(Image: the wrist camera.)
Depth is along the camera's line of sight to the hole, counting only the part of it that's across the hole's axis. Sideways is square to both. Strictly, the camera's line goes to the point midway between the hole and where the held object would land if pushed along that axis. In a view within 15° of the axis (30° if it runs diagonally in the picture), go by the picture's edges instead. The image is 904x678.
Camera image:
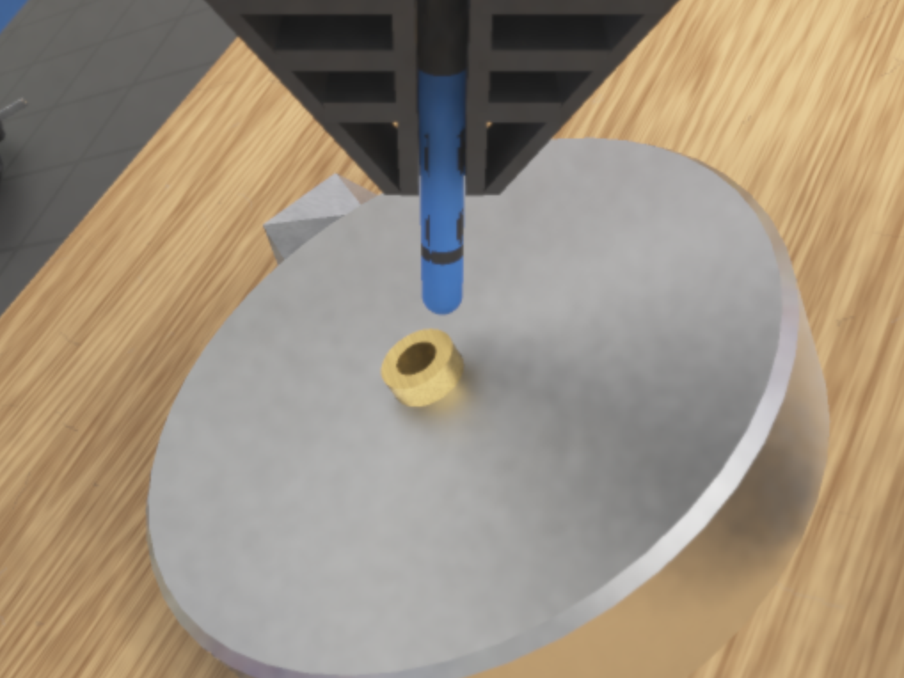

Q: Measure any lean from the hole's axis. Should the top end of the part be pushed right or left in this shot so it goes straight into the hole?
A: Left.
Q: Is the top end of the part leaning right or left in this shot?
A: Right.
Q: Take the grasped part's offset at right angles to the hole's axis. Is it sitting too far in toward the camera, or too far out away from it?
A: Too far out away from it
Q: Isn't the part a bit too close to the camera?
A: No
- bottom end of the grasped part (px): [442, 310]
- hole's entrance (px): [416, 358]
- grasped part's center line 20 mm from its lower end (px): [442, 167]
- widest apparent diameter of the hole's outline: 45 px
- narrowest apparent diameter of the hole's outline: 28 px
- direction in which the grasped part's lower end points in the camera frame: [0.00, 0.73, 0.68]
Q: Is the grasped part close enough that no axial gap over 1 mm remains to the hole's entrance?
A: yes
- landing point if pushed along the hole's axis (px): [443, 312]
